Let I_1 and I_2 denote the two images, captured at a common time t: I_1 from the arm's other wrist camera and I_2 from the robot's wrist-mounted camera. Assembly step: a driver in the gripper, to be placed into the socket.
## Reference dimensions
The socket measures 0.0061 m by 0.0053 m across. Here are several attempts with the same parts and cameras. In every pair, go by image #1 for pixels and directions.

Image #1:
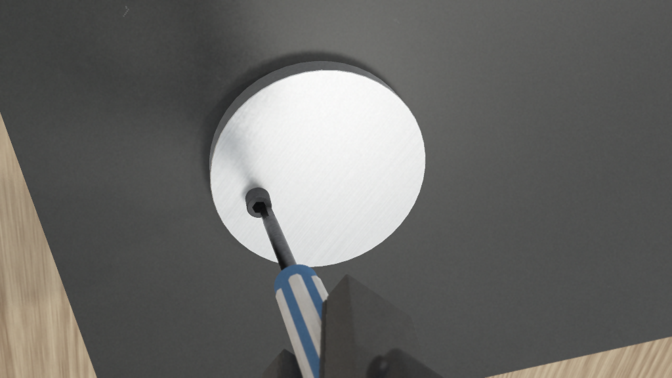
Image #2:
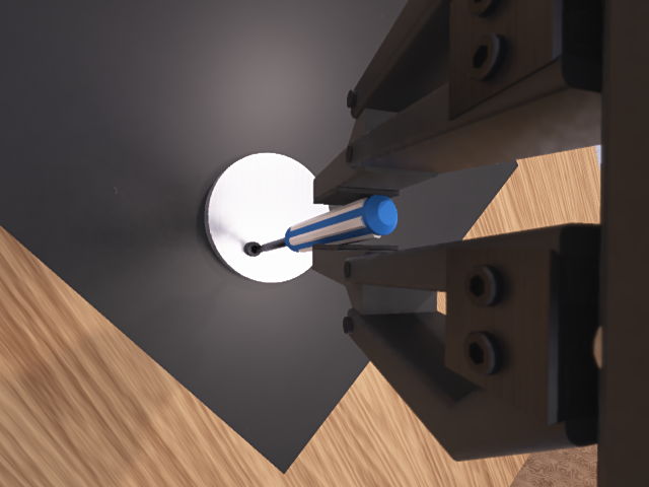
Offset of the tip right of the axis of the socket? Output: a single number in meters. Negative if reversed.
+0.0023
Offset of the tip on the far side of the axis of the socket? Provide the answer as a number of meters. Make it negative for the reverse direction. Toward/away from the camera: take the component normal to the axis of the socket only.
+0.0023
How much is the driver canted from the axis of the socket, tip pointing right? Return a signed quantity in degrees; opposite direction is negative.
-4

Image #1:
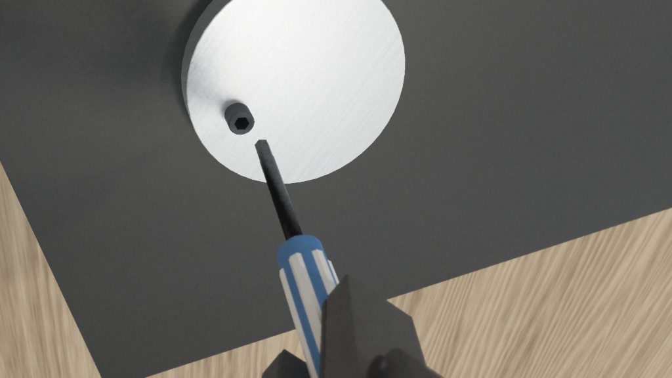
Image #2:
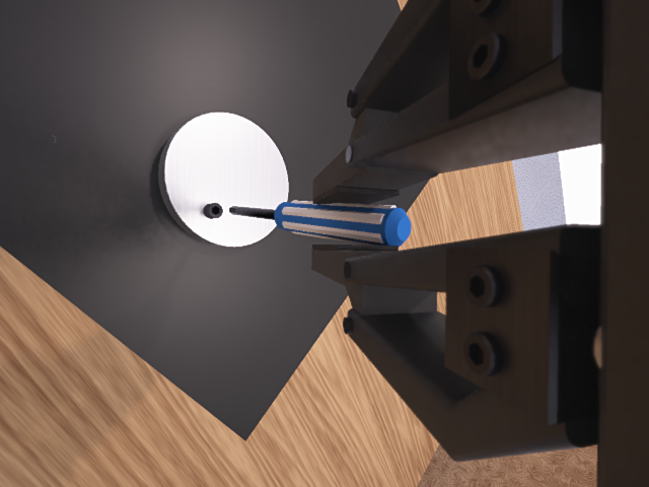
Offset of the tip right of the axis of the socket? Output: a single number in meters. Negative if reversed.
+0.0032
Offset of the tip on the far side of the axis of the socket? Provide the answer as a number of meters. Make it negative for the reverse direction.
+0.0052
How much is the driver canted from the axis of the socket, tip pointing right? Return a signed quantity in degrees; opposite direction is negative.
+5

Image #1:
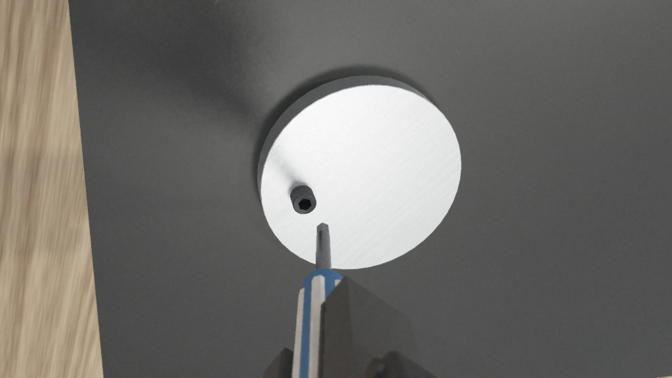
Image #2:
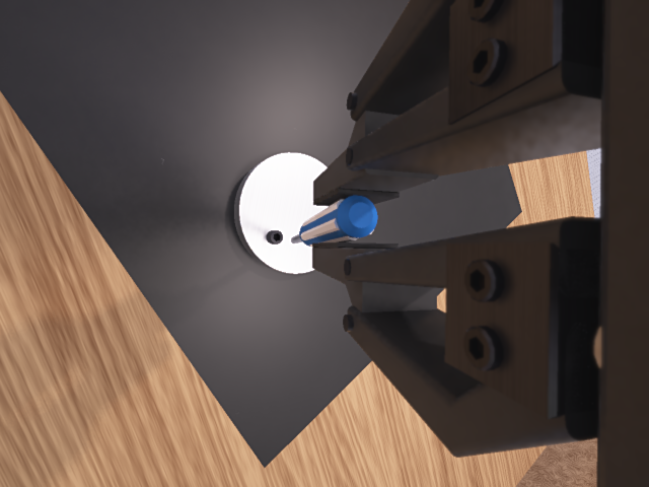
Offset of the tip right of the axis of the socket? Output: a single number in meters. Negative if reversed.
+0.0037
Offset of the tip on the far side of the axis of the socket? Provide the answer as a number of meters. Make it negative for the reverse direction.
+0.0087
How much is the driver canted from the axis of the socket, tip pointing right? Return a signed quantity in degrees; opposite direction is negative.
+7

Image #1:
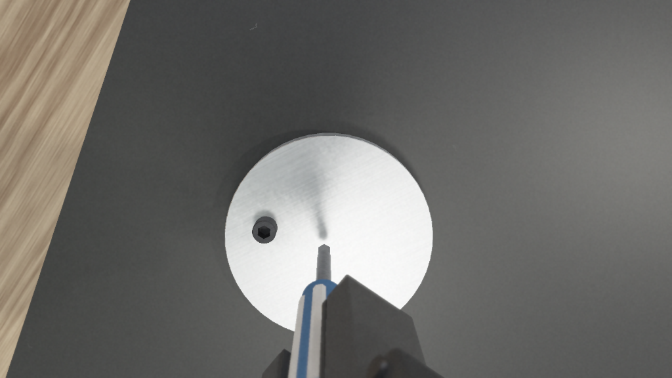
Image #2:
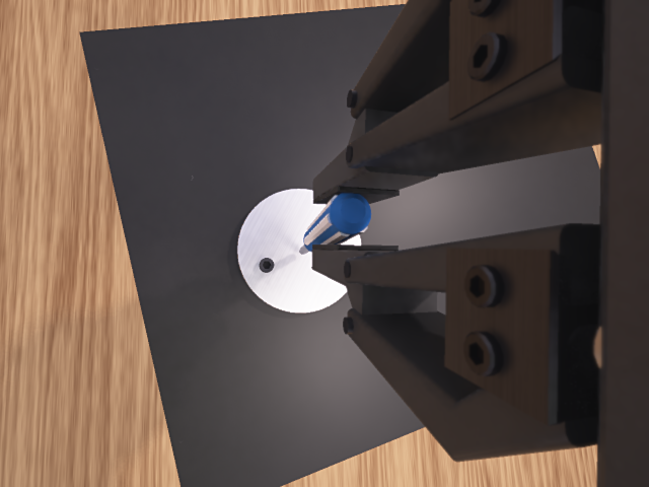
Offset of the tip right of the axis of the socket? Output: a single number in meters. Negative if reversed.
+0.0269
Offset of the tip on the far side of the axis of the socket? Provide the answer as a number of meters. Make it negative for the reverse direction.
+0.0016
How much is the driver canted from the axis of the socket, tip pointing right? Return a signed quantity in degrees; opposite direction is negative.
0

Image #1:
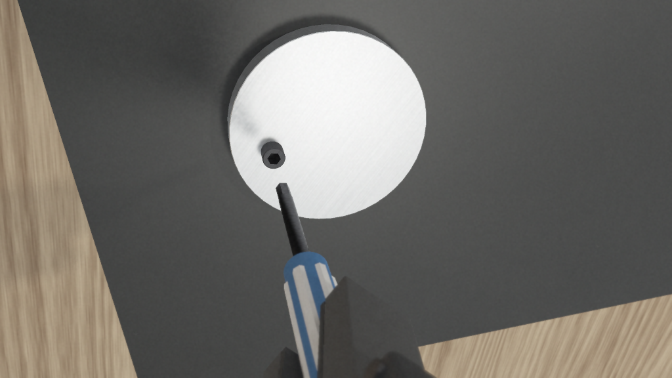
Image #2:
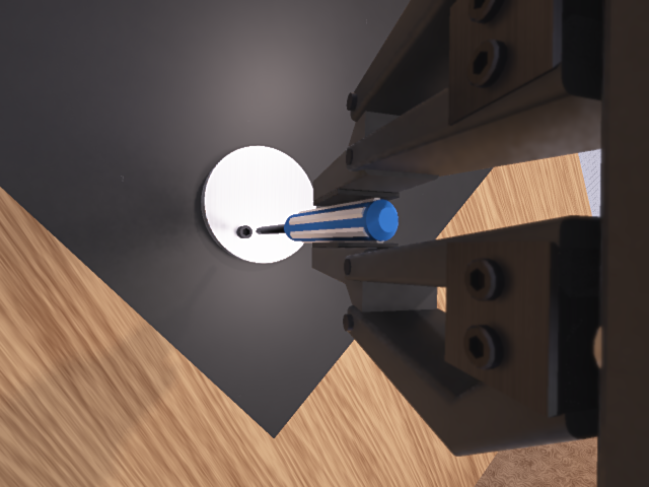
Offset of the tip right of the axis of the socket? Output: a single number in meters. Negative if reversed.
0.0000
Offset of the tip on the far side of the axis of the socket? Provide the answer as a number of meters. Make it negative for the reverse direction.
0.0000
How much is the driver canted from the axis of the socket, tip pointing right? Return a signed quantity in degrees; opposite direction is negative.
0

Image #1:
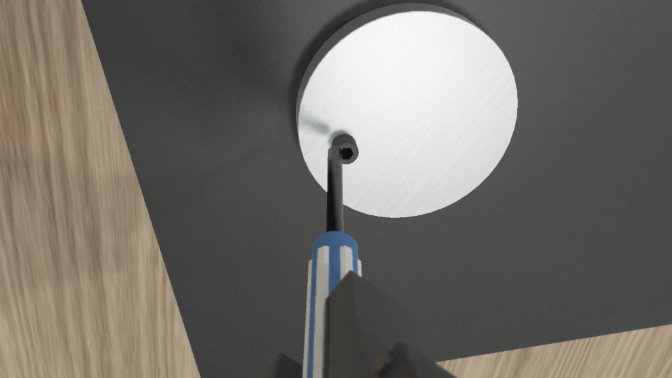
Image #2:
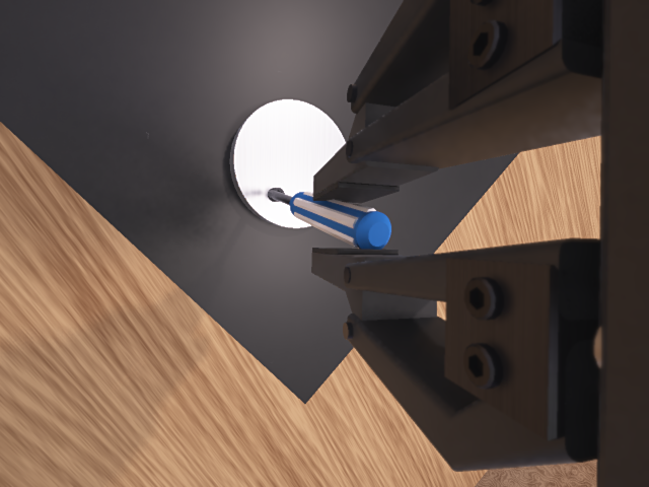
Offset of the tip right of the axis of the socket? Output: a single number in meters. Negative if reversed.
-0.0041
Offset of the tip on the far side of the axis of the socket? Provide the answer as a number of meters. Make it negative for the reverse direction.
-0.0050
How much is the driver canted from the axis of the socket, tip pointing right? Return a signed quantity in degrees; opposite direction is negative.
+8
